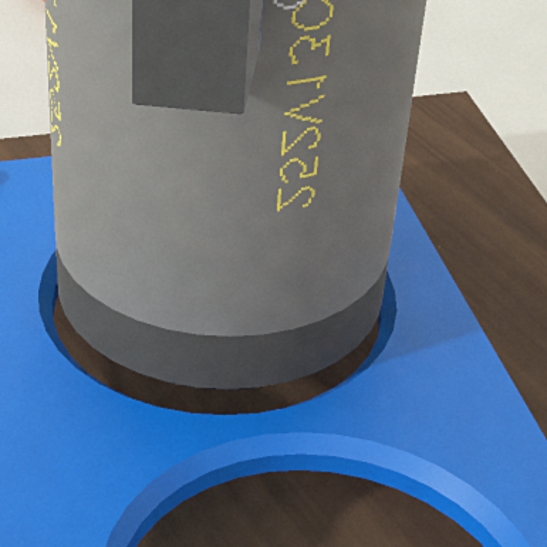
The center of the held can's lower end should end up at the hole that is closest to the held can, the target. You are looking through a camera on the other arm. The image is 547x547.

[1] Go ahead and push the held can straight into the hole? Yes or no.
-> Yes. It's lined up and straight, so guide it straight in.
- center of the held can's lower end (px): (217, 290)
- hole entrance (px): (215, 291)
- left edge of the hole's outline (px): (52, 284)
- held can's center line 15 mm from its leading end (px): (222, 207)
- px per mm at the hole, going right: 6.8
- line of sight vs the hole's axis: 51°
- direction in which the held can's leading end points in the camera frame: [0.03, 0.78, 0.63]
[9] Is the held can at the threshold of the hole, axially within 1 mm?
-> yes
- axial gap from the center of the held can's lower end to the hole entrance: 0 mm
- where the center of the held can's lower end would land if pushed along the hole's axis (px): (217, 291)
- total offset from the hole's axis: 0 mm
